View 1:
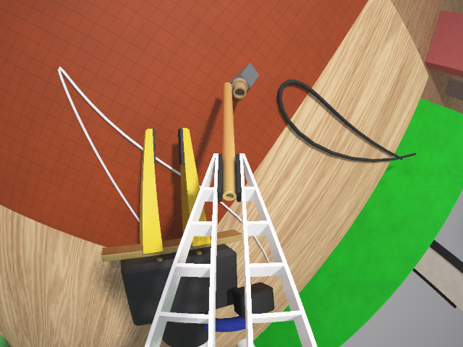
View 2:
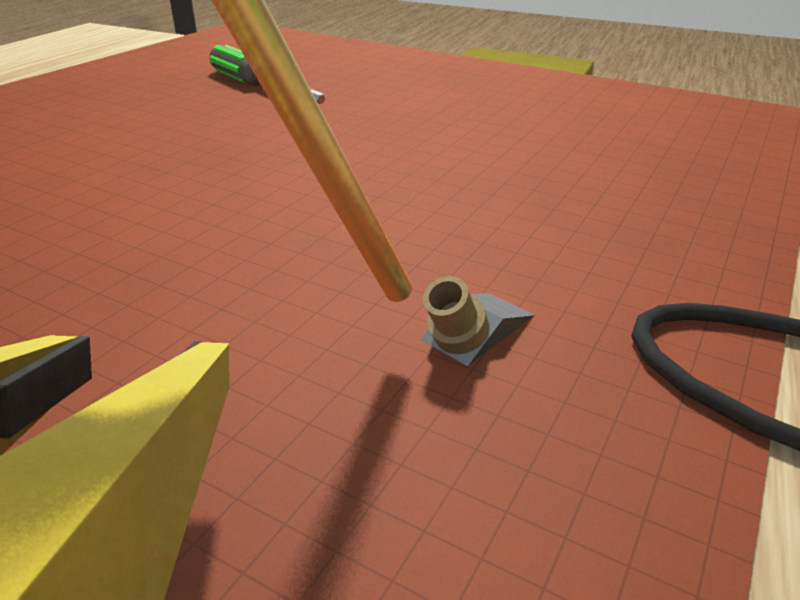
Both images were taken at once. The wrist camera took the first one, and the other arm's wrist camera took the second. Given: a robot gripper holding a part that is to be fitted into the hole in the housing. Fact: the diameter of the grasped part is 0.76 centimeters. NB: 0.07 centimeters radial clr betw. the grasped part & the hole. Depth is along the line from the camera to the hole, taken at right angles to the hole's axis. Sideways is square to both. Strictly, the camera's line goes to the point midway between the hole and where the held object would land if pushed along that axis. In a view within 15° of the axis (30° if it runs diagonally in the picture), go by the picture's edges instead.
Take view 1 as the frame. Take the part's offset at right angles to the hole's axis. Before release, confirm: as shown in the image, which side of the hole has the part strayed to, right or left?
Left
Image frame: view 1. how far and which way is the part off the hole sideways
11 mm left
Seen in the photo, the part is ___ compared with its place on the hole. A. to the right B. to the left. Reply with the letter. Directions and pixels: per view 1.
B
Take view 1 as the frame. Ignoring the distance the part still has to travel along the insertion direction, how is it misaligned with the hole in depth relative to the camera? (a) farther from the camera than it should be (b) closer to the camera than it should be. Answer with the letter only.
b
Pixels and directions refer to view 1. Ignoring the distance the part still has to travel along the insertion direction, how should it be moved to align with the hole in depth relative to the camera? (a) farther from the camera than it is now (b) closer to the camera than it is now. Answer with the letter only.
a
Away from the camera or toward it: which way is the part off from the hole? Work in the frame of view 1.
toward
